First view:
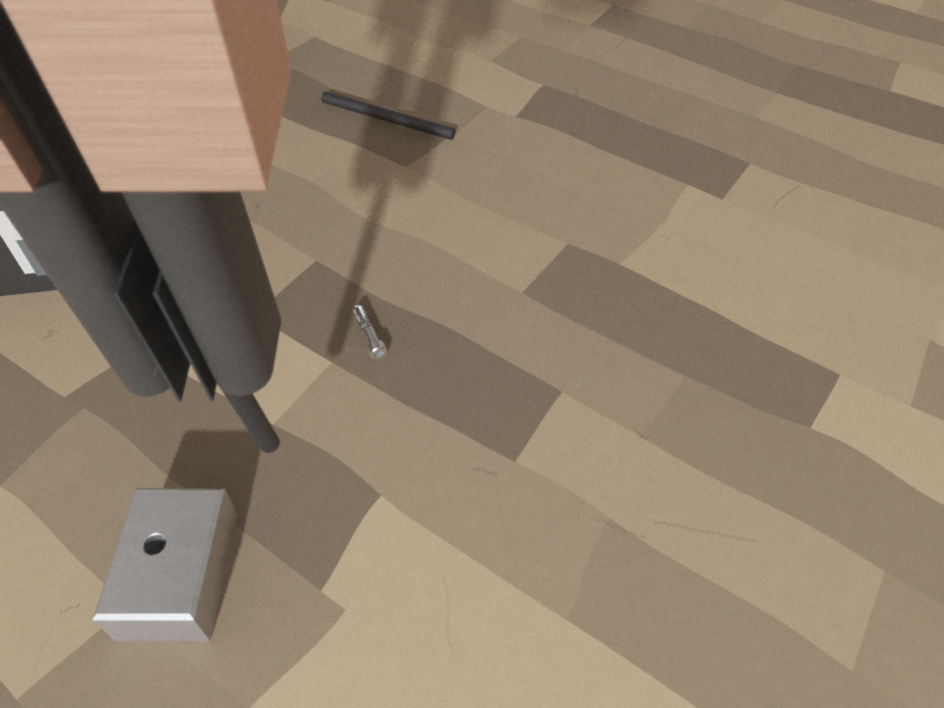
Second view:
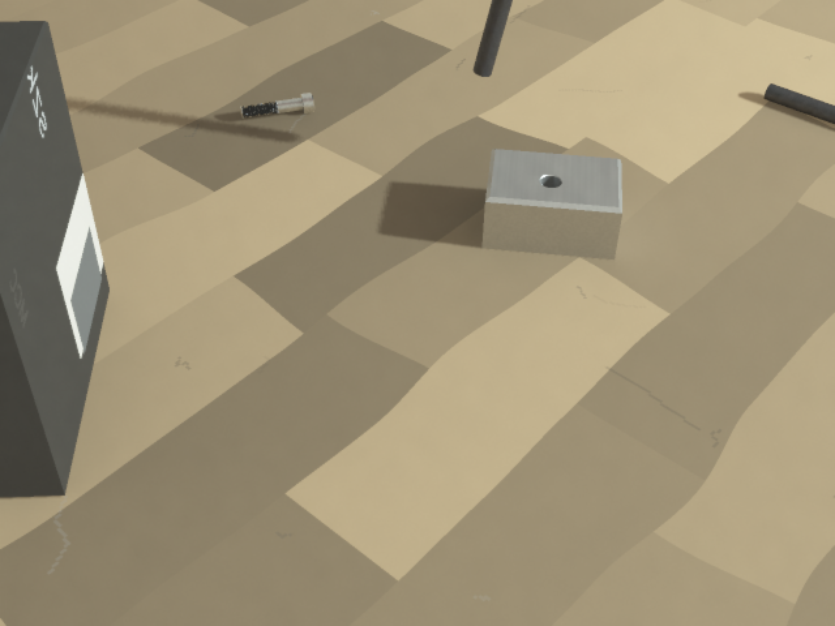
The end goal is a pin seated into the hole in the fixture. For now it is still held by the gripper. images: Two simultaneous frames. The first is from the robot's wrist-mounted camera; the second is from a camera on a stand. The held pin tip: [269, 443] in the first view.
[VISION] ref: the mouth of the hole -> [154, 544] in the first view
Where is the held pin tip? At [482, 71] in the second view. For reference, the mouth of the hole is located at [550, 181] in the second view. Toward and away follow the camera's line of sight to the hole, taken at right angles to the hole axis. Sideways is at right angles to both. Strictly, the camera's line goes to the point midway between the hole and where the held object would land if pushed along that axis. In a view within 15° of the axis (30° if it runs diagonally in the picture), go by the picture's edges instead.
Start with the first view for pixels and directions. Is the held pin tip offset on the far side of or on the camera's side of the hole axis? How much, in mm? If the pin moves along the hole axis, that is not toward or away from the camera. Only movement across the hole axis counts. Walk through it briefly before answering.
The first view: lower end at [269, 443], hole at [154, 544]
The second view: lower end at [482, 71], hole at [550, 181]
Let g be the gap along the axis, d the offset away from the first view's camera, and s the offset to the right in the first view
s ≈ 36.0 mm
In the first view it looks 4.3 mm out along the axis: 0.53 g + 0.84 d - 0.14 s = 4.3
In the second view it looks 28.4 mm out along the axis: 0.81 g - 0.34 d + 0.47 s = 28.4
Solving: g = 14.9 mm, d = 1.7 mm
Answer: far side, 1.7 mm
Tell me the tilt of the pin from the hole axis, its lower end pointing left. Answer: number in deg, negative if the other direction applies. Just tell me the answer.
-6
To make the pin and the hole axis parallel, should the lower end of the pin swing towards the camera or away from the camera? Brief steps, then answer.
Lower end at [269, 443]
20 mm back along its center line: [250, 412]
If it were straight, that would be at [253, 398]
The difference has a component of 10.0 px towards the camera
At about 3.32 px/mm, that's 10.0 / 3.32 = 3.0 mm
Its top leans asin(3.0 / 20) = 9° that way, so its lower end points away from the camera
Answer: towards
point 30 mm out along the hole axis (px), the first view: [112, 487]
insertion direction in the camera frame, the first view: [-0.02, 0.63, 0.77]
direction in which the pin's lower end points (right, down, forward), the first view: [-0.01, 0.48, 0.88]
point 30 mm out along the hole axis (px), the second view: [562, 83]
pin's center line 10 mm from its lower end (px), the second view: [491, 40]
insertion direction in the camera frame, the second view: [-0.01, 0.74, 0.68]
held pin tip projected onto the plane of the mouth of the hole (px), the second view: [479, 116]
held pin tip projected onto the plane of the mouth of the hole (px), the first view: [279, 472]
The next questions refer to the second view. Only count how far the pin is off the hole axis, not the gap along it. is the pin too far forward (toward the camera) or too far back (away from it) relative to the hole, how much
too far back, 29.1 mm
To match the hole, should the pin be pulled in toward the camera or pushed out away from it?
Pulled in
